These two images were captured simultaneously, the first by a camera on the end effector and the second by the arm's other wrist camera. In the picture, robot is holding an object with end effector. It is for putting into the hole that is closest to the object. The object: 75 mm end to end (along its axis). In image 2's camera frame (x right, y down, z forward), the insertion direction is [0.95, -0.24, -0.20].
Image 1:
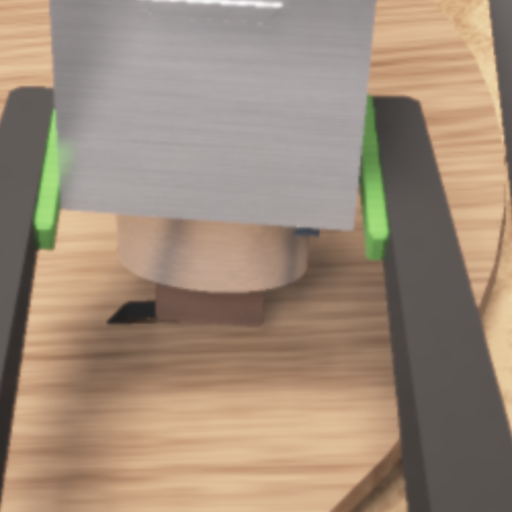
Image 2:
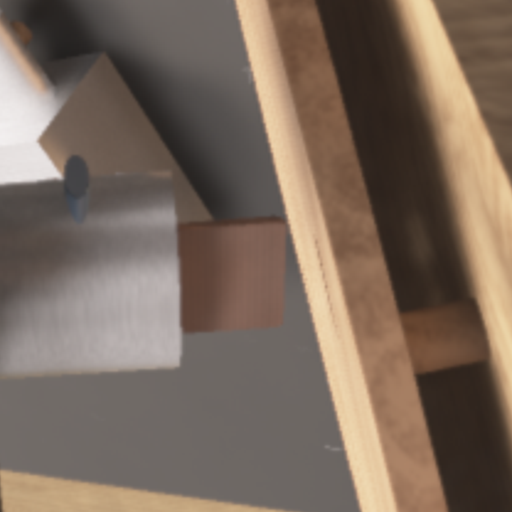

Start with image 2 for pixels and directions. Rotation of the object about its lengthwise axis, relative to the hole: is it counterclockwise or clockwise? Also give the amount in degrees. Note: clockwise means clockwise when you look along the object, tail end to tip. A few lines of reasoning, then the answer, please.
Across its tip, its midline runs from (280, 311) to (283, 214)
Matched to the hole, that would run from (280, 311) to (284, 215)
So it's rolled about 1° counterclockwise
=> counterclockwise, 1 degree
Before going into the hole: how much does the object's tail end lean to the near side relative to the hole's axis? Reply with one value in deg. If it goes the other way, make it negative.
6
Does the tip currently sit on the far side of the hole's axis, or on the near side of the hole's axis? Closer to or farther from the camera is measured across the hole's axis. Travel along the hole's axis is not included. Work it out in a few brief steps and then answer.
Image 2: tip at (282, 264), hole at (325, 282)
Image 1: tip at (210, 314), hole at (160, 311)
Let g be the gap along the axis, d the offset away from image 2's camera, and s the offset downward in image 2
s ≈ -2.7 mm
In image 2 it looks 3.4 mm out along the axis: 1.0 g + 0.03 d = 3.4
In image 1 it looks -2.3 mm out along the axis: 0.67 g + 0.66 d - 0.33 s = -2.3
Solving: g = 3.7 mm, d = -8.5 mm
=> near side
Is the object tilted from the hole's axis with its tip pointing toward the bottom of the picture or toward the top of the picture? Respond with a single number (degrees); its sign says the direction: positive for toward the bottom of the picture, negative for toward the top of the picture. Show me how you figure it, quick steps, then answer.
Tip at (282, 264)
20 mm back along its center line: (71, 279)
If it were straight, that would be at (77, 311)
The difference has a component of 32.0 px toward the top of the picture
At about 10.36 px/mm, that's 32.0 / 10.36 = 3.1 mm
Its tail end leans asin(3.1 / 20) = 9° that way, so its tip points toward the bottom of the picture
=> 9
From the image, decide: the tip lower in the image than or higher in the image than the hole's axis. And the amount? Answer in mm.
higher, 2.7 mm
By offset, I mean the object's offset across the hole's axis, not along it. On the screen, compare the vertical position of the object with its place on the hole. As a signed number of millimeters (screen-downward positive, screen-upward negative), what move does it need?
+2.7 mm
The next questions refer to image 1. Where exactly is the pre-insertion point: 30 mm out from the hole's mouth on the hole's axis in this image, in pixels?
(112, 150)
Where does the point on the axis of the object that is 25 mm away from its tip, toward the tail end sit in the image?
(213, 172)
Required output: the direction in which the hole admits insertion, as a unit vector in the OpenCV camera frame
[0.18, 0.77, 0.61]
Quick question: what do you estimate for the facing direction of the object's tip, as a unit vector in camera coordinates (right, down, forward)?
[-0.01, 0.79, 0.61]
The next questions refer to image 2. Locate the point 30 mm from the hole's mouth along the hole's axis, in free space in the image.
(33, 348)
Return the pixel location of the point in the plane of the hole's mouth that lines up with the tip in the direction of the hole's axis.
(321, 255)
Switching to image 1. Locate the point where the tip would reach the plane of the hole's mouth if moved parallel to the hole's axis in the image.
(214, 332)
